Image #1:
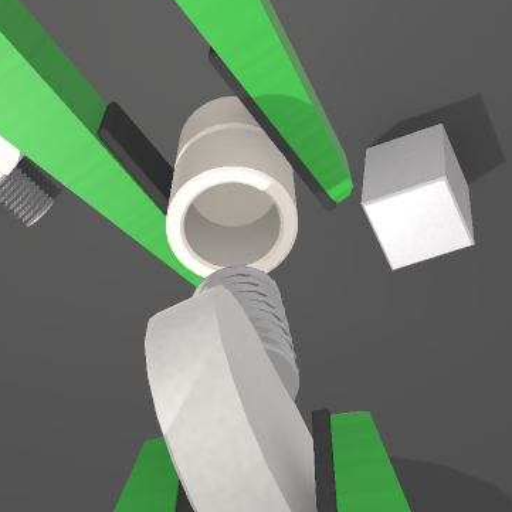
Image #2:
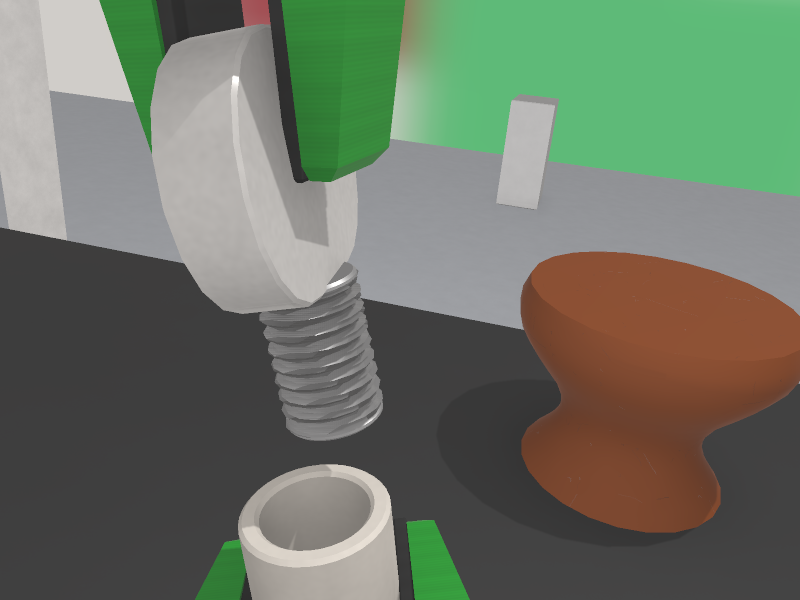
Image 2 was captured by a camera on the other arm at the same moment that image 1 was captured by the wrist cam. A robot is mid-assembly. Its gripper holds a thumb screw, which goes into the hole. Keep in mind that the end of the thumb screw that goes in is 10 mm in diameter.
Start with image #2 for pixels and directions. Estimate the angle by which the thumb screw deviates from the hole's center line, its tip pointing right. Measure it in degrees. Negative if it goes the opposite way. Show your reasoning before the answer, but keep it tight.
Tip at (336, 415)
30 mm back along its center line: (266, 105)
If it were straight, that would be at (295, 102)
The difference has a component of 28.8 px left
At about 12.11 px/mm, that's 28.8 / 12.11 = 2.4 mm
Its tail end leans asin(2.4 / 30) = 5° that way, so its tip points right
Answer: 5

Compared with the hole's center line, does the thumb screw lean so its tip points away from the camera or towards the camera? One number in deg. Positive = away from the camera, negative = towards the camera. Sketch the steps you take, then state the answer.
Tip at (336, 415)
30 mm back along its center line: (266, 105)
If it were straight, that would be at (295, 102)
The difference has a component of 1.6 px away from the camera
At about 1.01 px/mm, that's 1.6 / 1.01 = 1.6 mm
Its tail end leans asin(1.6 / 30) = 3° that way, so its tip points towards the camera
Answer: -3

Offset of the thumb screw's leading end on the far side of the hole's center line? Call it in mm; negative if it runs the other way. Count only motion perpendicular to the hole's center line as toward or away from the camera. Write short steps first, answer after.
Image #2: tip at (336, 415), hole at (314, 507)
Image #1: tip at (235, 303), hole at (232, 227)
Let g be the gap along the axis, d the offset away from image #2's camera, and s the offset to the right in image #2
s ≈ 3.3 mm
In image #2 it looks 8.2 mm out along the axis: 0.79 g + 0.61 d - 0.02 s = 8.2
In image #1 it looks 0.6 mm across the axis (right is positive): 0.7 d - 0.71 s = 0.6
Solving: g = 7.2 mm, d = 4.2 mm
Answer: 4.2
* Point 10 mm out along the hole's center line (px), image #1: (230, 274)
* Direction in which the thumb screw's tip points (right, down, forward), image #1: [-0.20, -0.33, 0.92]
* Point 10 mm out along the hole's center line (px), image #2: (301, 418)
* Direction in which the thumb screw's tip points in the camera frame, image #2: [0.16, 0.93, 0.34]
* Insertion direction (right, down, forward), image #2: [0.08, 0.92, 0.37]
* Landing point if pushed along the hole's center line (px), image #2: (343, 475)
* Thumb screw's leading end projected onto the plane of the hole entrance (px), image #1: (236, 268)

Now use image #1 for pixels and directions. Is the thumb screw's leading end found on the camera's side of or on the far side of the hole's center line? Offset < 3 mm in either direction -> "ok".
Far side

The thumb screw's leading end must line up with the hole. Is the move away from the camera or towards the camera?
Towards
